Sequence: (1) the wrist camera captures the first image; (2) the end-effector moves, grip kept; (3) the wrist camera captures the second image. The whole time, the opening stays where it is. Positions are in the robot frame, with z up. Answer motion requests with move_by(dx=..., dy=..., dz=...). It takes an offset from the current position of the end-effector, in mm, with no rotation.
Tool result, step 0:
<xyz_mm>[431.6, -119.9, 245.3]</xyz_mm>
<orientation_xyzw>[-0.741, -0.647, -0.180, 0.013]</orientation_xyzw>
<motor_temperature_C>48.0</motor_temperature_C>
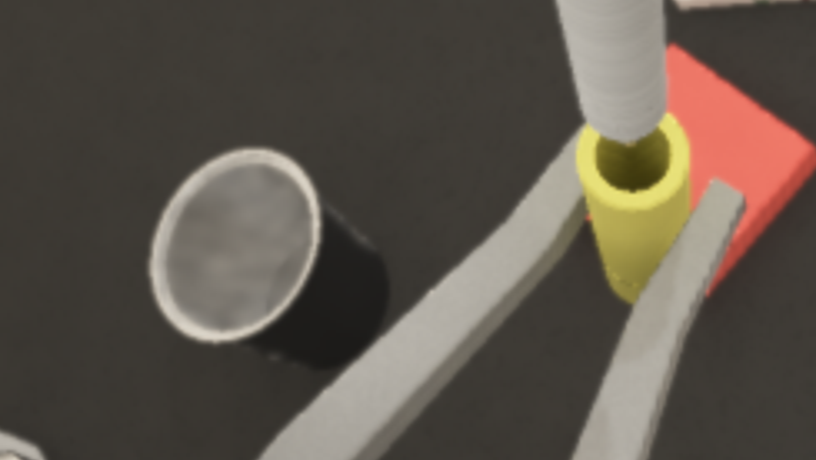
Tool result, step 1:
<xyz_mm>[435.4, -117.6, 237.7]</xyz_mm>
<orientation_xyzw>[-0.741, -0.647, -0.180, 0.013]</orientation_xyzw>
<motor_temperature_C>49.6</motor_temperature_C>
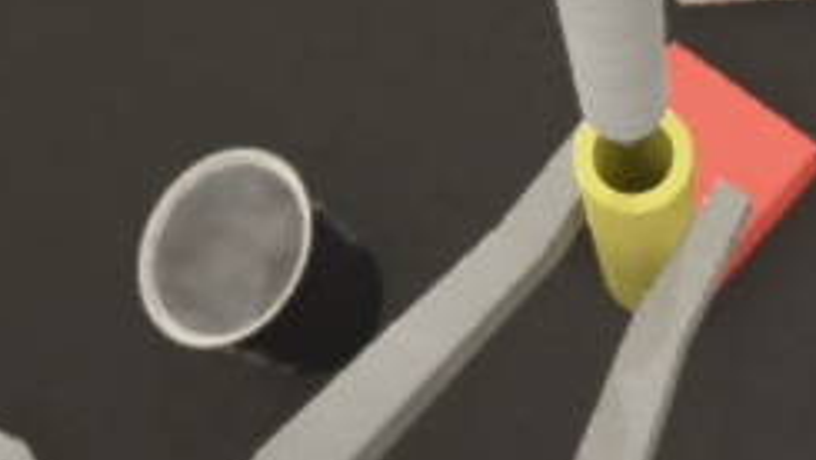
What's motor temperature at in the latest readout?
49.6 C
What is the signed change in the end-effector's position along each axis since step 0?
[3.8, 2.3, -7.6]
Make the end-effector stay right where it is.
move_by(dx=0.0, dy=0.0, dz=0.0)
